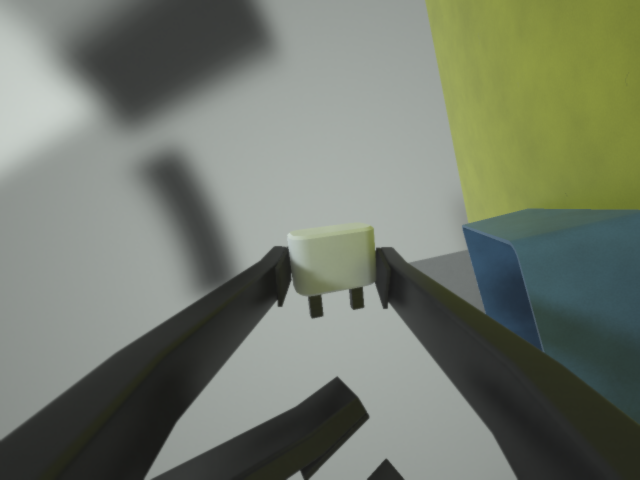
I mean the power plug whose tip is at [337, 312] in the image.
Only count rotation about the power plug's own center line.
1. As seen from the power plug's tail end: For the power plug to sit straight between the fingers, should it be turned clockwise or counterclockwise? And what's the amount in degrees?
17° clockwise
